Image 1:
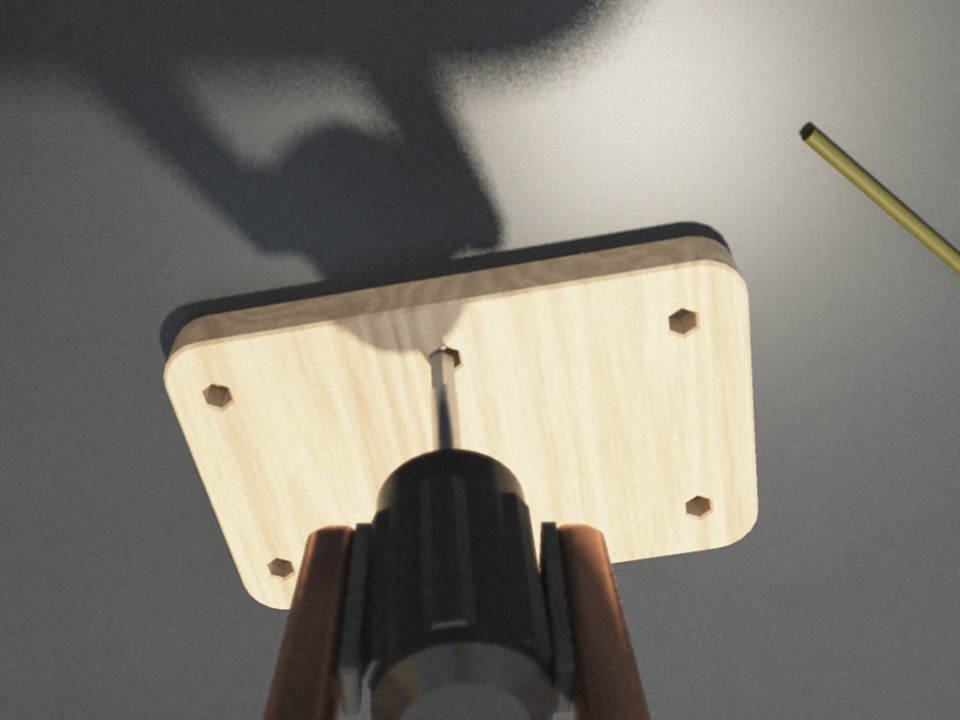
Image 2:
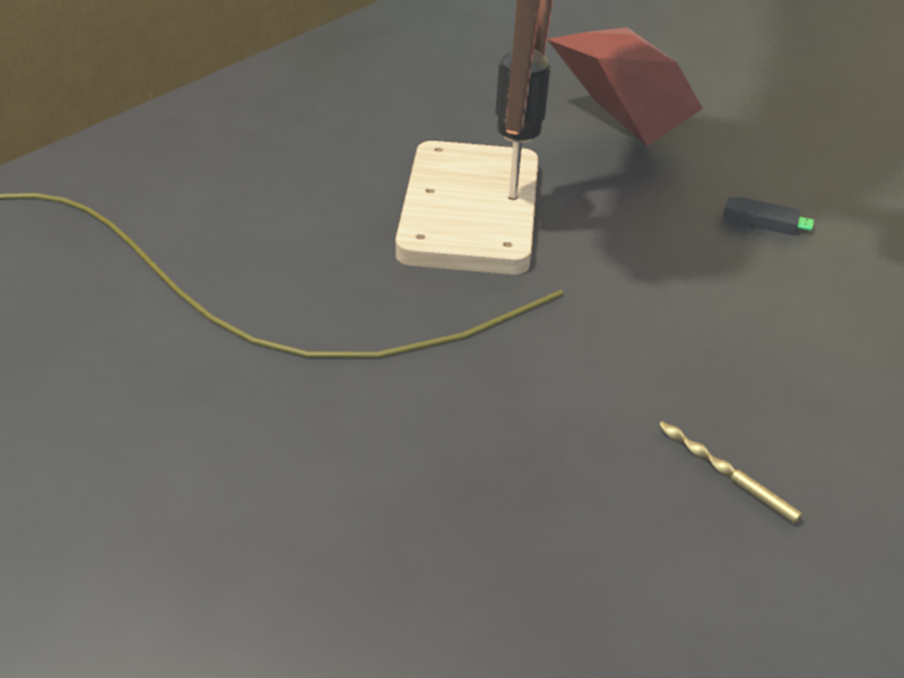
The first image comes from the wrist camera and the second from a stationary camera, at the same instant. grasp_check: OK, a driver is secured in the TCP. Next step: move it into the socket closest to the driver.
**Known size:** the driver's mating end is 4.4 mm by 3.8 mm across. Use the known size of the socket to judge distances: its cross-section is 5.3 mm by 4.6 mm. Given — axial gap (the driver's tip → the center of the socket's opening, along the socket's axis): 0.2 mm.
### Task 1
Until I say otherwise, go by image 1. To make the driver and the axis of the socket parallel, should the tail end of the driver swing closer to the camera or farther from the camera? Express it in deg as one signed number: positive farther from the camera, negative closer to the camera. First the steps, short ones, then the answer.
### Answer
If it were straight, the driver would be seen about 33° from end-on
It's seen about 32° from end-on
Its tail end leans 33 - 32 = 1° closer to the camera, so its tip points farther from the camera
Answer: 1

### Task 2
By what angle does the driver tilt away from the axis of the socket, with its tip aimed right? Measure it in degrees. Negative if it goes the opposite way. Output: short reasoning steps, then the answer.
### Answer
Tip at (441,362)
50 mm back along its center line: (454,569)
If it were straight, that would be at (441,572)
The difference has a component of 13.7 px right
At about 7.76 px/mm, that's 13.7 / 7.76 = 1.8 mm
Its tail end leans asin(1.8 / 50) = 2° that way, so its tip points left
Answer: -2

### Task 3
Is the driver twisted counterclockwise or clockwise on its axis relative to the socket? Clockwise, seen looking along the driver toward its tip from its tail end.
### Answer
Clockwise

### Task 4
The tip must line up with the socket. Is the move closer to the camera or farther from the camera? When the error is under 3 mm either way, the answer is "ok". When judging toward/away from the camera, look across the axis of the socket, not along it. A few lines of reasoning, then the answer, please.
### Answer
Image 1: tip at (441,362), socket at (446,360)
Image 2: tip at (512,196), socket at (512,197)
Let g be the gap along the axis, d the offset away from image 1's camera, and s the offset to the right in image 1
s ≈ -0.8 mm
In image 1 it looks 0.2 mm out along the axis: 0.54 g + 0.84 d = 0.2
In image 2 it looks 0.6 mm out along the axis: 0.84 g + 0.11 d - 0.53 s = 0.6
Solving: g = 0.2 mm, d = 0.1 mm
Answer: ok

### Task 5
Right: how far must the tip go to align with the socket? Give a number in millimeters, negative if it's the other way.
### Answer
0.8

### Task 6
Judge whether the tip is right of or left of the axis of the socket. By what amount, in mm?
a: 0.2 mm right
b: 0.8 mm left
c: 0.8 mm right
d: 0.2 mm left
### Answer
b
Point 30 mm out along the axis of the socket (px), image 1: (446,473)
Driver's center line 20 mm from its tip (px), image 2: (516,161)
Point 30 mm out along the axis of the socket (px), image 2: (517,143)
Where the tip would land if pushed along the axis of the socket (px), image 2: (512,196)
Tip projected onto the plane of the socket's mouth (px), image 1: (441,361)
